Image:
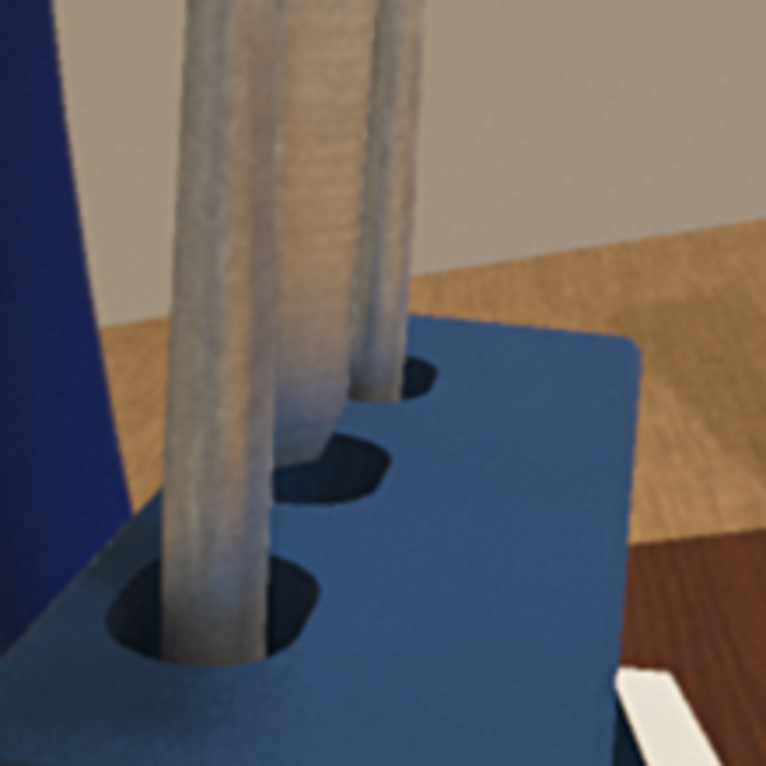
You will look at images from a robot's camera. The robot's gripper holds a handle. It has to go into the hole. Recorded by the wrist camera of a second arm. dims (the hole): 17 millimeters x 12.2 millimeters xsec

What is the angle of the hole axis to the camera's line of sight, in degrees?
70
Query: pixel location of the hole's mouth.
(309, 465)
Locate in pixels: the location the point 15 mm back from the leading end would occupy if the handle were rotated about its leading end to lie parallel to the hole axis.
(294, 256)
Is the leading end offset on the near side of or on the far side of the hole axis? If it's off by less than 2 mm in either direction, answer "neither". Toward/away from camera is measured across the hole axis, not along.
near side
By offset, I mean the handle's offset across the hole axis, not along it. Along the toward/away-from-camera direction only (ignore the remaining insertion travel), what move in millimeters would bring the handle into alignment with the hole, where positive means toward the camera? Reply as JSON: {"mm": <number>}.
{"mm": -4.5}
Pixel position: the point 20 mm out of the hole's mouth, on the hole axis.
(324, 205)
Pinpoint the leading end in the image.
(284, 457)
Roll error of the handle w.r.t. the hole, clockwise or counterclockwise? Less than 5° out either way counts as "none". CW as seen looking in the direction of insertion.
clockwise
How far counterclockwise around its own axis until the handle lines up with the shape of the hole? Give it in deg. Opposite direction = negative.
41
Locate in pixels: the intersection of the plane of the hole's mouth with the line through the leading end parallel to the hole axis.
(282, 484)
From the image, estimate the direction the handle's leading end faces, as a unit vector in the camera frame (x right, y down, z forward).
[-0.04, 0.89, 0.46]
